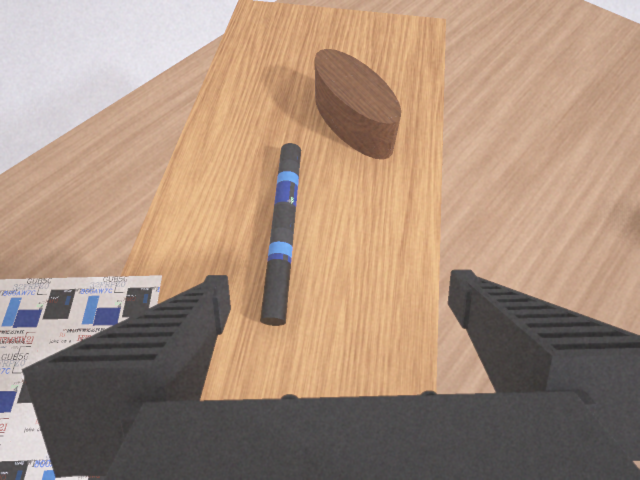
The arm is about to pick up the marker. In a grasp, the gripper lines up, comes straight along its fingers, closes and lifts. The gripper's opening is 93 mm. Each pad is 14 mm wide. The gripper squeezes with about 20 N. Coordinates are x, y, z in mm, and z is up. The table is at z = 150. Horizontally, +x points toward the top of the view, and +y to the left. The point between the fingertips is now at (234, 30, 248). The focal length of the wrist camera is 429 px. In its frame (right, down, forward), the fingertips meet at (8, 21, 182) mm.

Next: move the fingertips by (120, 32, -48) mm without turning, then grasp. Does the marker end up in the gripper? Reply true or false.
false
